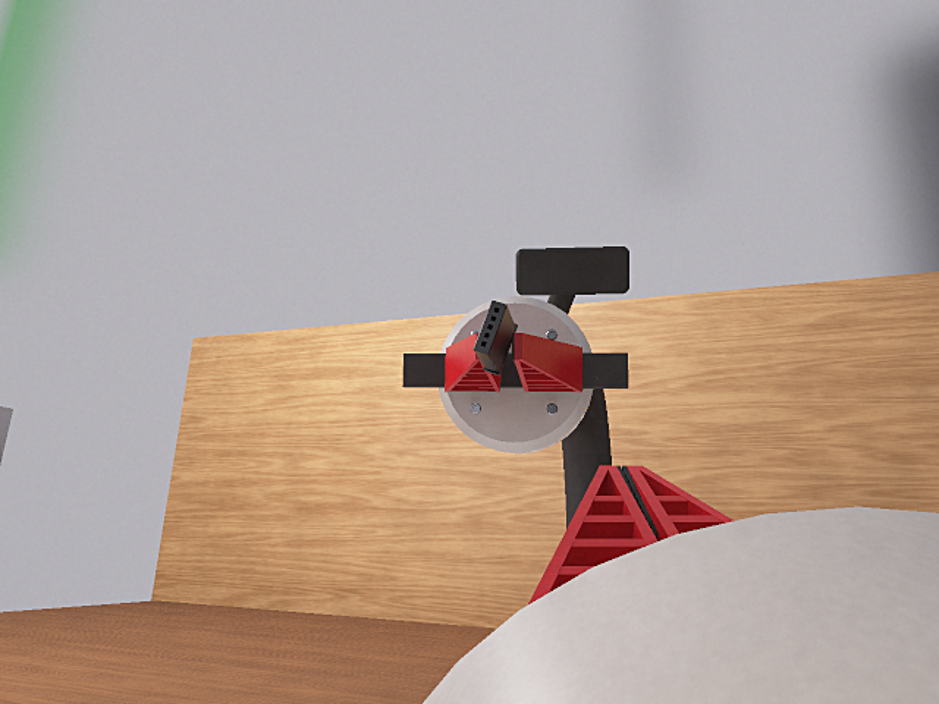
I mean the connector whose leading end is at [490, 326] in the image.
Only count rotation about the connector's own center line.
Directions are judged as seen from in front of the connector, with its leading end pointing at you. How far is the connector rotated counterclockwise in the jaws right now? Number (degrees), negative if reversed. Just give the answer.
-19
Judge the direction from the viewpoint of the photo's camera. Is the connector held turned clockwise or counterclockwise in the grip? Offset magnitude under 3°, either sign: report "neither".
Clockwise
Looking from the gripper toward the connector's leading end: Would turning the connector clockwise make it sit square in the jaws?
Yes
